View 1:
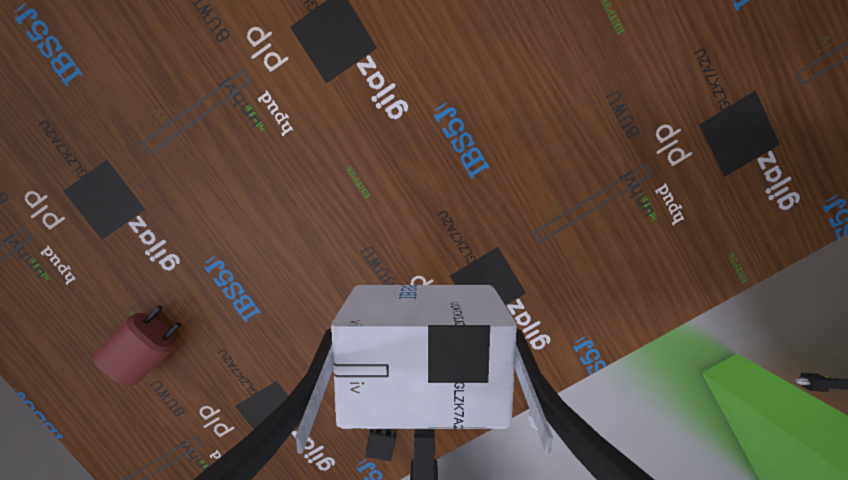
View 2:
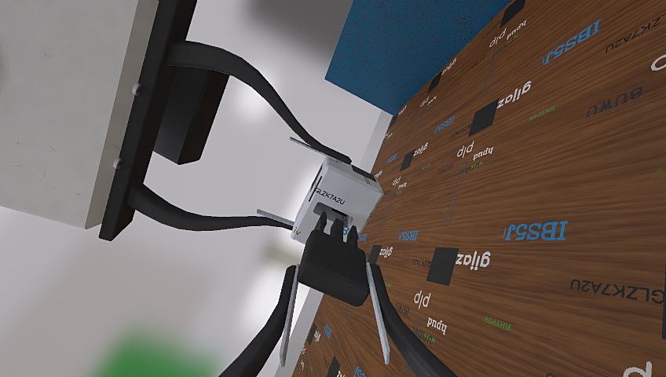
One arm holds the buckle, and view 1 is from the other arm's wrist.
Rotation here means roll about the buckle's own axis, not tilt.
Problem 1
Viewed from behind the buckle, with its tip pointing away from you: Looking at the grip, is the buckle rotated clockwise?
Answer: Yes

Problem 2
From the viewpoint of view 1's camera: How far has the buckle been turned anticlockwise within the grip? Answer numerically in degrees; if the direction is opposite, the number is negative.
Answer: 27
